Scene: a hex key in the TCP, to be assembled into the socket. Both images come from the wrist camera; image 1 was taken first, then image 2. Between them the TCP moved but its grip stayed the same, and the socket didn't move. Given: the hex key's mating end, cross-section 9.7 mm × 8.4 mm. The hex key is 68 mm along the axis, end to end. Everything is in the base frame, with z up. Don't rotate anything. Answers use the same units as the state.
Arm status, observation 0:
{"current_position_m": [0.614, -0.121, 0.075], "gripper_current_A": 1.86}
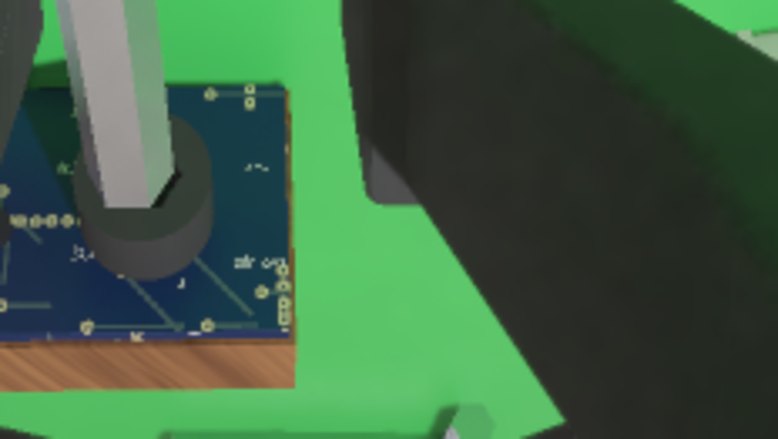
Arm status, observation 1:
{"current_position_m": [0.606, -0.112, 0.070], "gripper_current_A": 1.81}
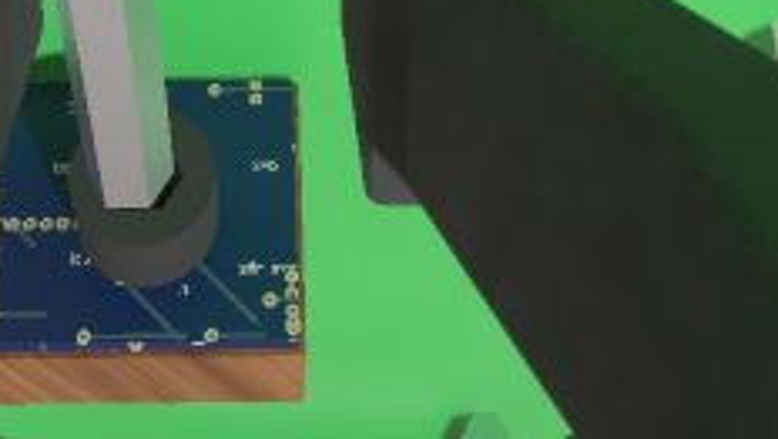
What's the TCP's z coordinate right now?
0.070 m
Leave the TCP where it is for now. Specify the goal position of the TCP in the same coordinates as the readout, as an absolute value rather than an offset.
[0.606, -0.112, 0.070]
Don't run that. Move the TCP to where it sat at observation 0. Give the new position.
[0.614, -0.121, 0.075]
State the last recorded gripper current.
1.81 A
